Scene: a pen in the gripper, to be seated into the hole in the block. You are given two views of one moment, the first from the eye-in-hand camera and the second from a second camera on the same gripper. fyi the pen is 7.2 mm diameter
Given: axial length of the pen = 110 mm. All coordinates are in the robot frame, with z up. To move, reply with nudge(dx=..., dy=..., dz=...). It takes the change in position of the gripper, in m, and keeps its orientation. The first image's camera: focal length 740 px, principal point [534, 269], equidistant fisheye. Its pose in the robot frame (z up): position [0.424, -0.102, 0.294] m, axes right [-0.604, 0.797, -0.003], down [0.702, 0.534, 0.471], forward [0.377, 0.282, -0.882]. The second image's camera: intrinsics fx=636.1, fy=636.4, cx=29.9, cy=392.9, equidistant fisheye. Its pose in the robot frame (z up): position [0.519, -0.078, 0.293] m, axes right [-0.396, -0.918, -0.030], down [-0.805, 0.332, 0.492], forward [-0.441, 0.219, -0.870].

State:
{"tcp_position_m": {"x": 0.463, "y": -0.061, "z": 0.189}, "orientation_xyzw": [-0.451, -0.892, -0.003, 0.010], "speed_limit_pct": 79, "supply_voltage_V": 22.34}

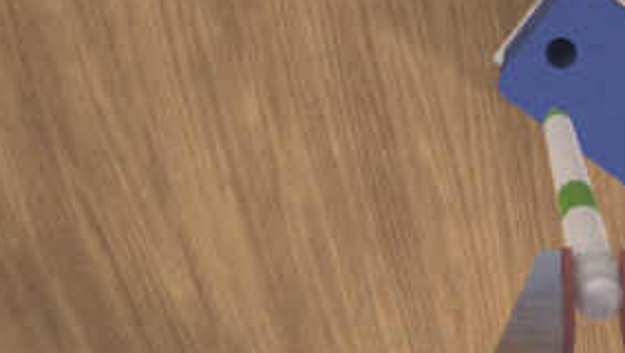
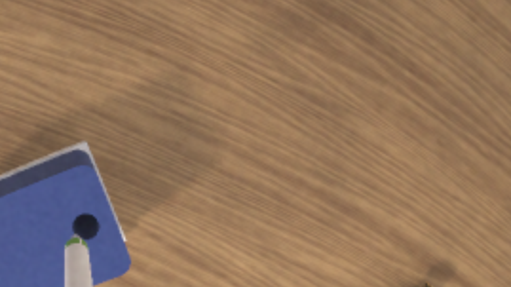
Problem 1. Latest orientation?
[-0.451, -0.892, -0.003, 0.010]
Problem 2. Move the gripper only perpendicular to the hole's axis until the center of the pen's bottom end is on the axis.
nudge(dx=-0.009, dy=-0.003, dz=0.000)
